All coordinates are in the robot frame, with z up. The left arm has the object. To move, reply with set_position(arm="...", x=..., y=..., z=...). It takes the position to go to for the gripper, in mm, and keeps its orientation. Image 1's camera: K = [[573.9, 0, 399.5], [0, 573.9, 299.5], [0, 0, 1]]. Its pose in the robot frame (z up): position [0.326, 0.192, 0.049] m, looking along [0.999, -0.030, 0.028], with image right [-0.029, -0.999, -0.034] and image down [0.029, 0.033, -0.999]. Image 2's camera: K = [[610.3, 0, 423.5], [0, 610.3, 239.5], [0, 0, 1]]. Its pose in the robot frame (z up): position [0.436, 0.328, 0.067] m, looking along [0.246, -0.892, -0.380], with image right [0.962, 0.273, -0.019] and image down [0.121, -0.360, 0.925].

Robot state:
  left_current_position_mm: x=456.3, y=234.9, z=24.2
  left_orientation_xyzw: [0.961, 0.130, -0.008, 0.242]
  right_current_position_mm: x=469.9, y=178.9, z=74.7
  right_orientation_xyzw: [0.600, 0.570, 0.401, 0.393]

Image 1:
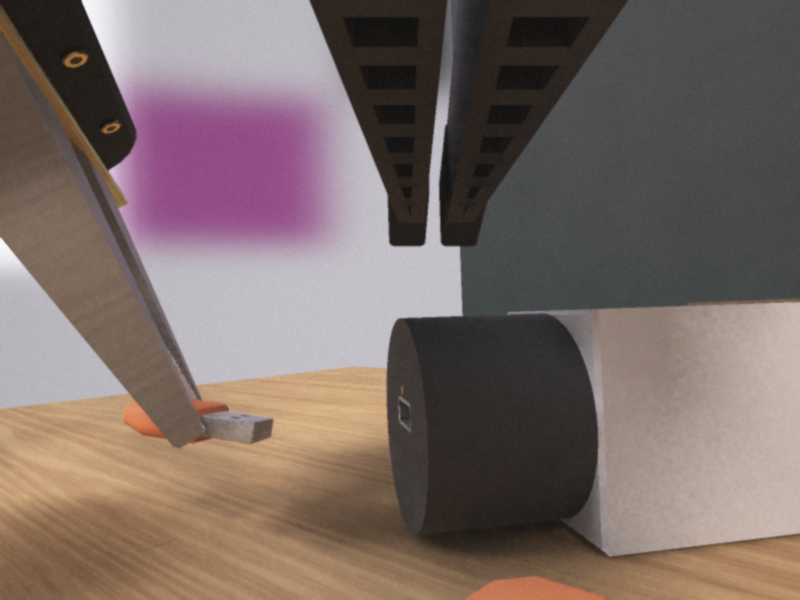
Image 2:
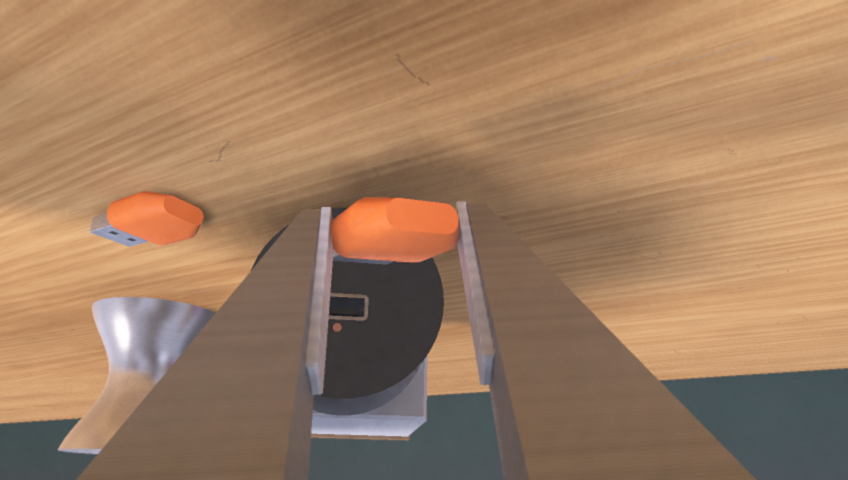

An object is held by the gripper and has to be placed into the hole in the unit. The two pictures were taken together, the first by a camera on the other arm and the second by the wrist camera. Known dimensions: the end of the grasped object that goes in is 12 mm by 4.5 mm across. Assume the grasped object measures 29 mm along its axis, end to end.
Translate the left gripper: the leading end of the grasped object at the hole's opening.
set_position(arm="left", x=457.3, y=203.8, z=26.6)
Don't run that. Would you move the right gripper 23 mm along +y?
set_position(arm="right", x=469.9, y=201.9, z=74.7)
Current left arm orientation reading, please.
[0.961, 0.130, -0.008, 0.242]
